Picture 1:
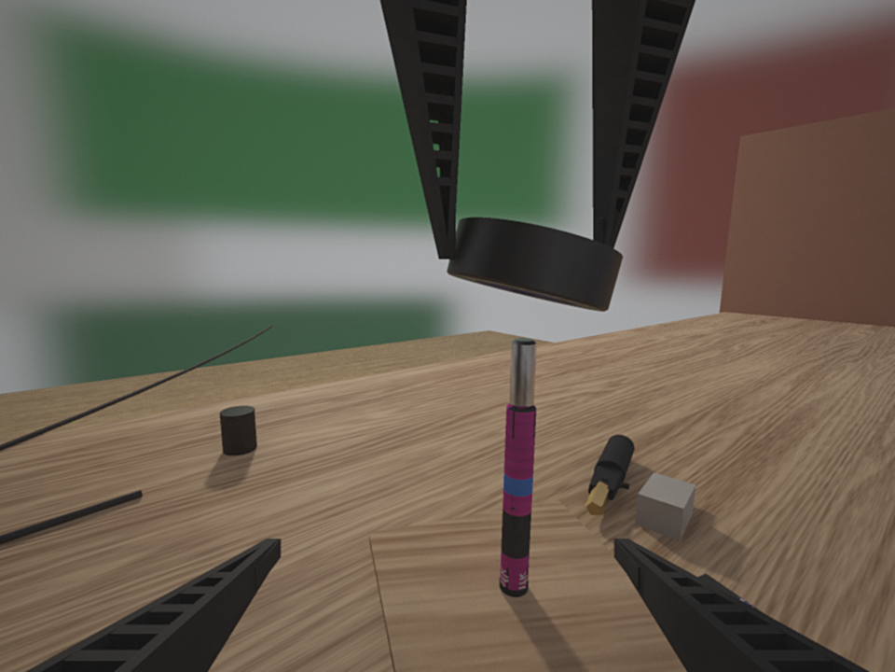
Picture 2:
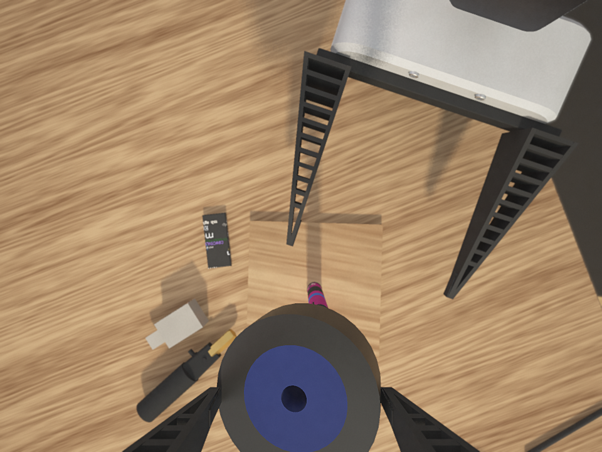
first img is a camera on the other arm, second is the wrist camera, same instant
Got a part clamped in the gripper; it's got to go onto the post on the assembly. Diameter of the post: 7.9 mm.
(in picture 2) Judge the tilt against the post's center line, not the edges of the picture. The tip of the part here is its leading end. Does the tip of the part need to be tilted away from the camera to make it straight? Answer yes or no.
no
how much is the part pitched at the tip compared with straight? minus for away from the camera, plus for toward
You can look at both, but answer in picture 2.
-2°
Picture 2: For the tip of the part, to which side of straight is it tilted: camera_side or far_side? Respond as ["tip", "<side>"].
["tip", "far_side"]
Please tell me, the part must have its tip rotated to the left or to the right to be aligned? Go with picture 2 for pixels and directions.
To the left.
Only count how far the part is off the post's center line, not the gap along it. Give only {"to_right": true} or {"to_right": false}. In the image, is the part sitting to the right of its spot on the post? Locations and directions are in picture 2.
{"to_right": false}
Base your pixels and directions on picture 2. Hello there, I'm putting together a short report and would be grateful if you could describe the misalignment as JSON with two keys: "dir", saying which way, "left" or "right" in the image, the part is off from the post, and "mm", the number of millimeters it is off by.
{"dir": "left", "mm": 8.7}
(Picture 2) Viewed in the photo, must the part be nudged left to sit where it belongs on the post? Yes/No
No
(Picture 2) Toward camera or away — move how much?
13.5 mm toward the camera.
